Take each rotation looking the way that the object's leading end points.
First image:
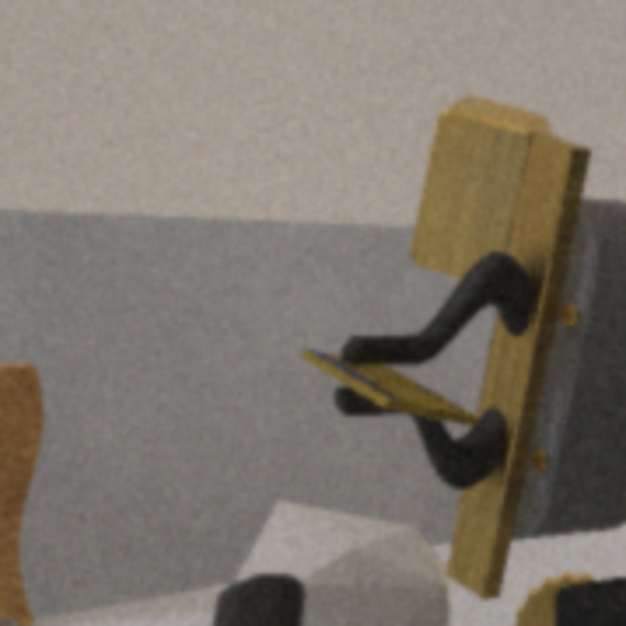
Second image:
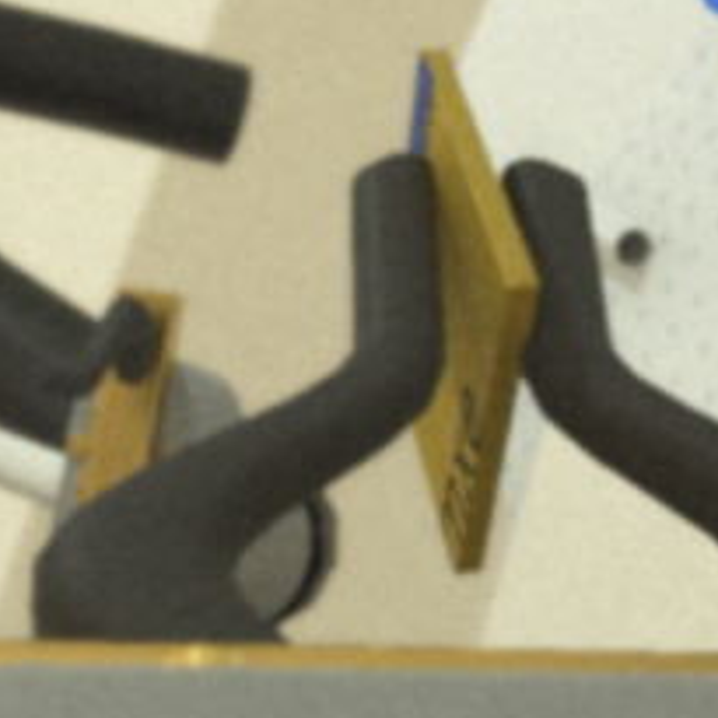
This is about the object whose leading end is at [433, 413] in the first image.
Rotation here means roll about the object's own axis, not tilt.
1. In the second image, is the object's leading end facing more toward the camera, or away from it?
away

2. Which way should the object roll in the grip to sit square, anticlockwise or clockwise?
clockwise

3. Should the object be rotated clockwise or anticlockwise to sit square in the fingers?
clockwise
